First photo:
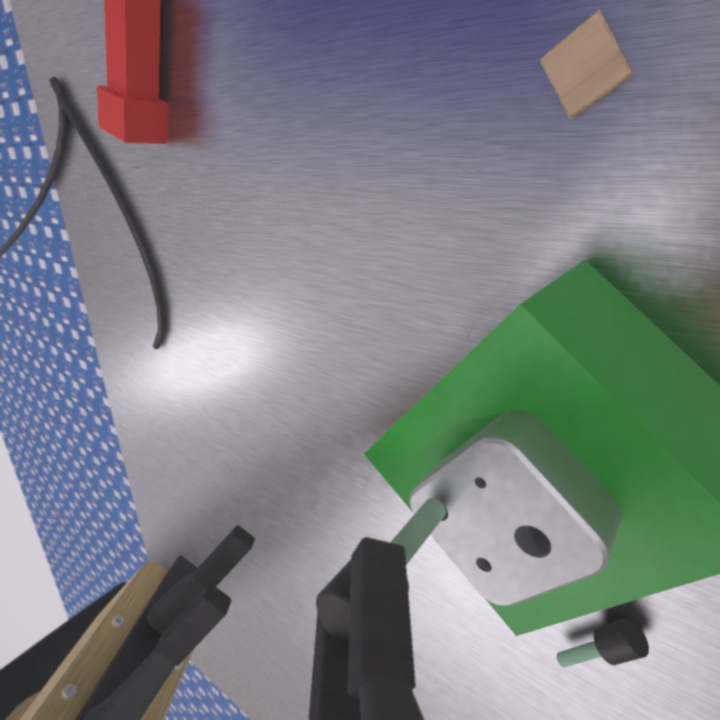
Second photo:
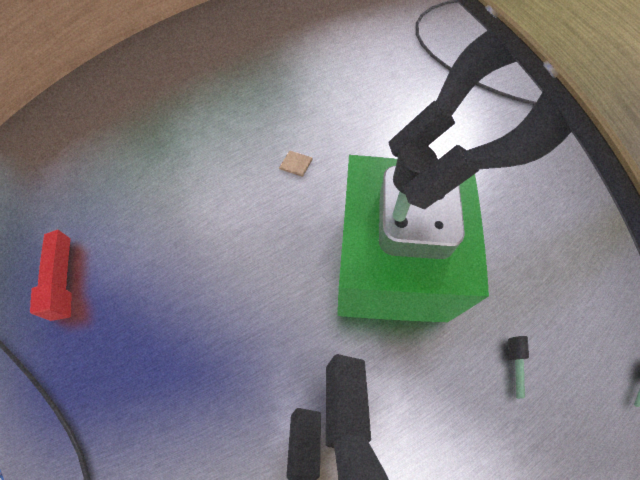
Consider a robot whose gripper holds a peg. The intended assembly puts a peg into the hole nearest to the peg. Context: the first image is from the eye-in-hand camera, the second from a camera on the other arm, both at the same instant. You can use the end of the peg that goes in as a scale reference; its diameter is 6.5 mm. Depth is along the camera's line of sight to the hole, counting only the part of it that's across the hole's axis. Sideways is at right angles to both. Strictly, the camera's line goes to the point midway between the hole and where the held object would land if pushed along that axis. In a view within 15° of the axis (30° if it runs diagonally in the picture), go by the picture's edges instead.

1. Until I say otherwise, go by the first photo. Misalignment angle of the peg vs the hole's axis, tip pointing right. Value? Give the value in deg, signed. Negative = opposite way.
-0.6
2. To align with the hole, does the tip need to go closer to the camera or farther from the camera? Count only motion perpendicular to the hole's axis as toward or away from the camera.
farther
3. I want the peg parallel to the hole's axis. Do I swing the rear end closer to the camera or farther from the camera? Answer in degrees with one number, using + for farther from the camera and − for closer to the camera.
1.3
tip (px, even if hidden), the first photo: [436, 506]
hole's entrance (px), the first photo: [437, 510]
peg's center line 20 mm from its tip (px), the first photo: [400, 550]
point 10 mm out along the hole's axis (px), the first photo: [420, 531]
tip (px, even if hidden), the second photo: [398, 216]
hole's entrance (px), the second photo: [401, 221]
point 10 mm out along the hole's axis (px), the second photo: [405, 211]
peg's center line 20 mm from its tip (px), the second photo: [406, 193]
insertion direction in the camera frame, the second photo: [0.03, 0.40, 0.91]
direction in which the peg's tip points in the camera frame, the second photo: [0.02, 0.43, 0.90]
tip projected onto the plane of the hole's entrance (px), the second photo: [398, 217]
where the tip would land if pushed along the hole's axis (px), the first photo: [438, 504]
